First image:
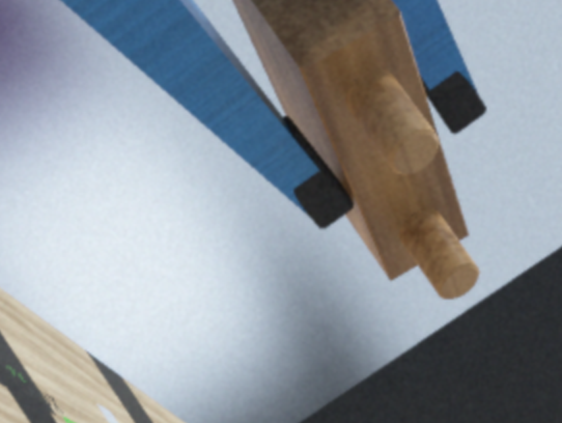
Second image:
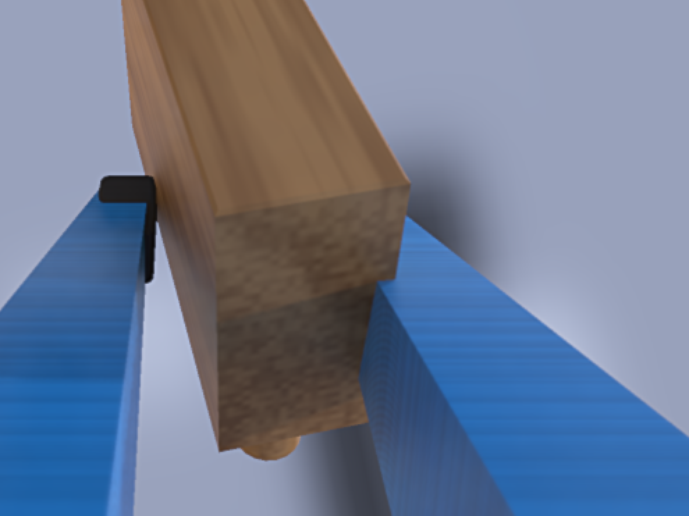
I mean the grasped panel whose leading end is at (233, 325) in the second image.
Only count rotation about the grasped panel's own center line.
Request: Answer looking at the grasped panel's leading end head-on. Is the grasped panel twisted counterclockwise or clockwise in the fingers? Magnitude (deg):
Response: Clockwise, 11°
